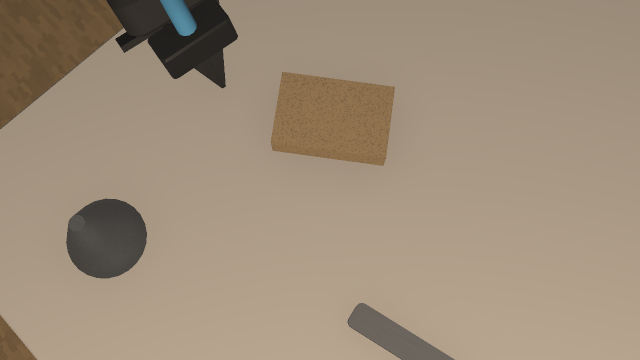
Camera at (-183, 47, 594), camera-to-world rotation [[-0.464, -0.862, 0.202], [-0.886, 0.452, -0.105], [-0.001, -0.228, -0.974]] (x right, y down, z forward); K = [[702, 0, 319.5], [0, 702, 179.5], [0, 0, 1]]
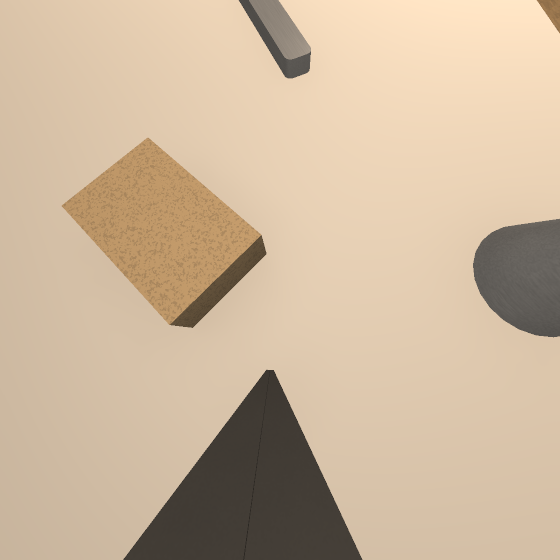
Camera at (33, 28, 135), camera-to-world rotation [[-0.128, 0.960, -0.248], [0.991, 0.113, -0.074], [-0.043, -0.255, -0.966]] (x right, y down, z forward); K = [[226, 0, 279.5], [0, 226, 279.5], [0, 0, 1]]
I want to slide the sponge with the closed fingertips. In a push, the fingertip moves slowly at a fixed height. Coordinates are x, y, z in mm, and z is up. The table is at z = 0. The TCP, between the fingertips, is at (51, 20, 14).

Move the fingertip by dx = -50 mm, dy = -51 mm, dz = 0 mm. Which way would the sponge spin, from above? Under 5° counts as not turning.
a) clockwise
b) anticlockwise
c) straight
c
